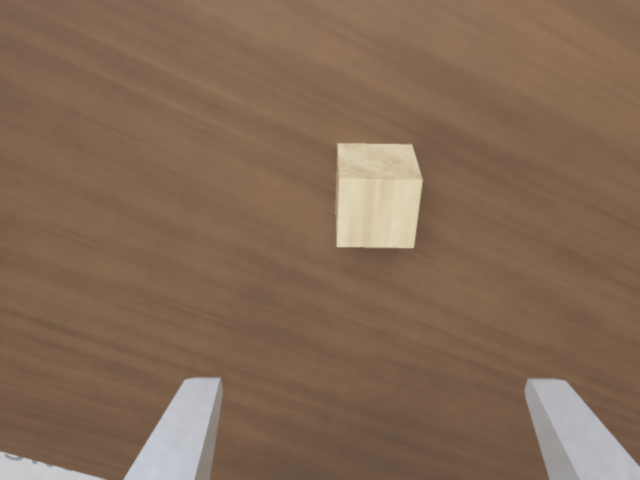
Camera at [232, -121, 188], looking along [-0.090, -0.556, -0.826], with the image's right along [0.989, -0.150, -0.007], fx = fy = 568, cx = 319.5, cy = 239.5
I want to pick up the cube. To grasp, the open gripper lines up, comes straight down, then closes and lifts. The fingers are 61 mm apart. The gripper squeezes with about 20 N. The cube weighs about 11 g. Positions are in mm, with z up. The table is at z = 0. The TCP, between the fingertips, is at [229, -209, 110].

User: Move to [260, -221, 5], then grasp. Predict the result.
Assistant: A finger hits the cube on the way in.

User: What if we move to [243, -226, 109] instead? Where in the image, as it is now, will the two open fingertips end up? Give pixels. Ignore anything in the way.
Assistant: [303, 428] and [586, 429]

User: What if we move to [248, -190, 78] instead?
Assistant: [303, 209] and [574, 209]
